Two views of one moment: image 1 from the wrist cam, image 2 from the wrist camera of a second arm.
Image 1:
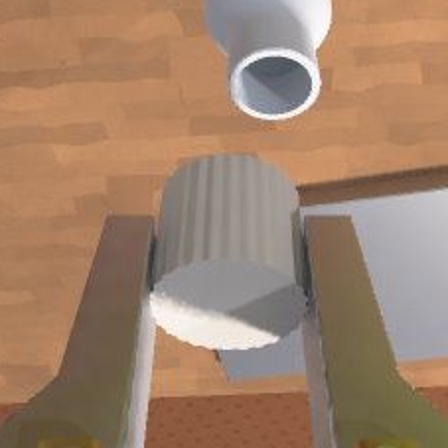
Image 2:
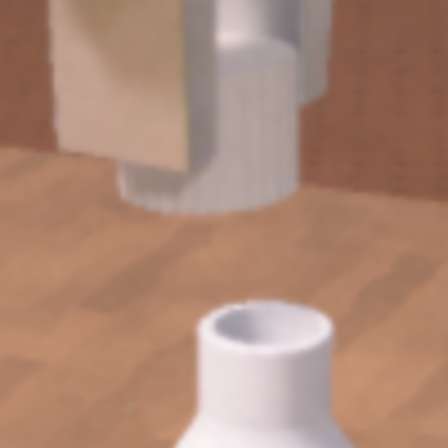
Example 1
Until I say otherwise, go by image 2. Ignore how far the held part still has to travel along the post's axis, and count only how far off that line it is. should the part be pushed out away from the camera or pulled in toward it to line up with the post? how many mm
pulled in toward the camera, 13 mm
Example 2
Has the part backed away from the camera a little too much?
Yes
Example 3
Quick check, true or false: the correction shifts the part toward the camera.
True
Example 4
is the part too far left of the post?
yes
